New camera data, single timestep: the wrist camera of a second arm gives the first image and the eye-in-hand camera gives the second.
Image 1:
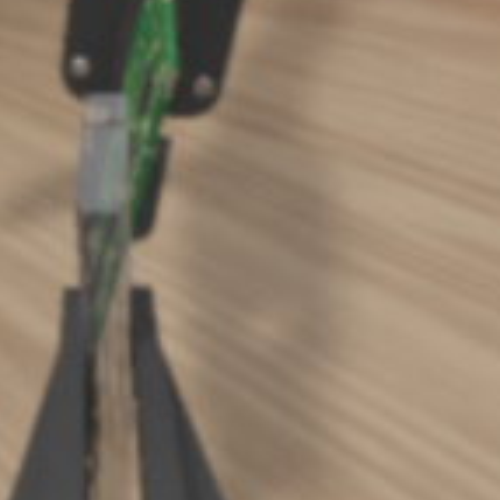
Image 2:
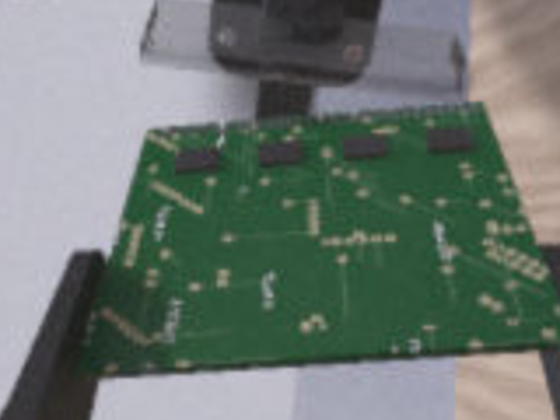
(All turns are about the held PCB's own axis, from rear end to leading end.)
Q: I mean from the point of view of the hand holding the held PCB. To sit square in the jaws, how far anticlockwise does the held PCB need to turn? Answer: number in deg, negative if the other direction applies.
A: -4
